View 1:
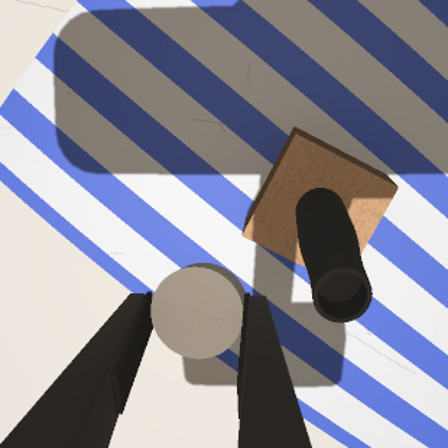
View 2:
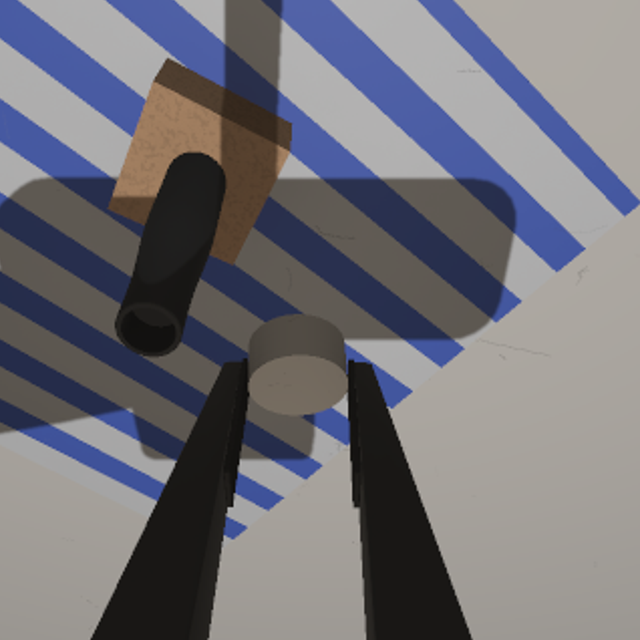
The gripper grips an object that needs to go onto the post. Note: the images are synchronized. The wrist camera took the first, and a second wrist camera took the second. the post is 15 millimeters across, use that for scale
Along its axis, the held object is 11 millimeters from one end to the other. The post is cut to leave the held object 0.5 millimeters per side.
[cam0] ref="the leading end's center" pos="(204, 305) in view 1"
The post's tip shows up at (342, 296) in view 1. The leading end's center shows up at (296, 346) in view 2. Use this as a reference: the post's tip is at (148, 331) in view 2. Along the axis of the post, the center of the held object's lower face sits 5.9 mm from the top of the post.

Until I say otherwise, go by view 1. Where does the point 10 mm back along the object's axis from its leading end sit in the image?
(197, 312)
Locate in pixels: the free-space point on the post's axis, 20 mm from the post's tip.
(351, 330)
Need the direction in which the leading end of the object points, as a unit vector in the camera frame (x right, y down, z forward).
[0.05, 0.10, 0.99]
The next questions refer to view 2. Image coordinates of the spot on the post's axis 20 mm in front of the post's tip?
(130, 387)
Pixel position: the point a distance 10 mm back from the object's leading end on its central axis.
(298, 382)
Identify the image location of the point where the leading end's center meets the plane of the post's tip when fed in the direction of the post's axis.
(297, 330)
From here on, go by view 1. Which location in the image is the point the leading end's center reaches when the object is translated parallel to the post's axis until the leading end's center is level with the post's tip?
(207, 296)
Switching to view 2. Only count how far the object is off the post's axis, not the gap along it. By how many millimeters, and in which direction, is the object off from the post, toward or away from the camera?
7 mm toward the camera
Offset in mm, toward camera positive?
7 mm
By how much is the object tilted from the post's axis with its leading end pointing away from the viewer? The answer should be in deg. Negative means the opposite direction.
-13
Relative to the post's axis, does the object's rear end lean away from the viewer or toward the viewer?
Away
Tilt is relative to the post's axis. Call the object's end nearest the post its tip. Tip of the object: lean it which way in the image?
Right
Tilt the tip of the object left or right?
Right
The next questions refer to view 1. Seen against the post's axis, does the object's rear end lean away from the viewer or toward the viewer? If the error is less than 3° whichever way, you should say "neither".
Toward
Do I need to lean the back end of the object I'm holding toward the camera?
No.
